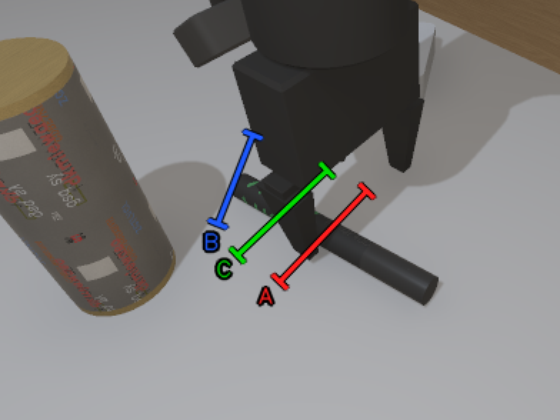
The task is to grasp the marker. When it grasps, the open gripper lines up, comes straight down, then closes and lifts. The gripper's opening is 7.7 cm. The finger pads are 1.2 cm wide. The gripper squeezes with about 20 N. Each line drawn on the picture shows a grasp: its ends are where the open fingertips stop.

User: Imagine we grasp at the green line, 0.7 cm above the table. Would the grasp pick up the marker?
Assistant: Yes
